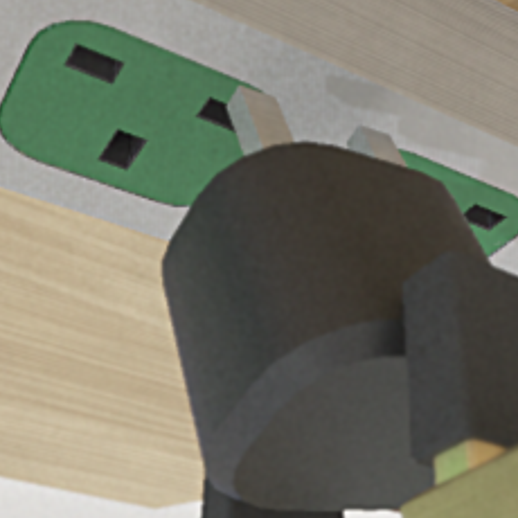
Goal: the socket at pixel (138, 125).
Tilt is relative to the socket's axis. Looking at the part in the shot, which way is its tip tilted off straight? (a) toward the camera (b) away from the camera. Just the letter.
b
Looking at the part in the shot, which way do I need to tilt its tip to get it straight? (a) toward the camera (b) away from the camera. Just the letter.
a
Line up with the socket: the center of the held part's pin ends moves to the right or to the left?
Left
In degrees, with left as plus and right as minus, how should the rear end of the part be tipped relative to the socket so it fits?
+15°
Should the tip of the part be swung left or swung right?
It should be swung right.
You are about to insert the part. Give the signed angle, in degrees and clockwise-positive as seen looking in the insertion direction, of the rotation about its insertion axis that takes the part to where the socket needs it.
-2°
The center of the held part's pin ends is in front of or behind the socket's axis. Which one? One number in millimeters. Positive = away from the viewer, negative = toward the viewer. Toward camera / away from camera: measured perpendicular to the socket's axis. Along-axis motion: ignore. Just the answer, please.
-4.9
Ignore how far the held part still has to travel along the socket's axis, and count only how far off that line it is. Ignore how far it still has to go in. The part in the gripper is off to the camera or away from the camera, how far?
To the camera, 4.9 mm.
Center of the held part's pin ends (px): (281, 163)
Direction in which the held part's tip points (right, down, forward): [-0.31, -0.67, 0.68]
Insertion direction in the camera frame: [-0.01, -0.79, 0.61]
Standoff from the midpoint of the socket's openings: 8.8 mm
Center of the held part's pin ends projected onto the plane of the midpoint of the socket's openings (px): (283, 123)
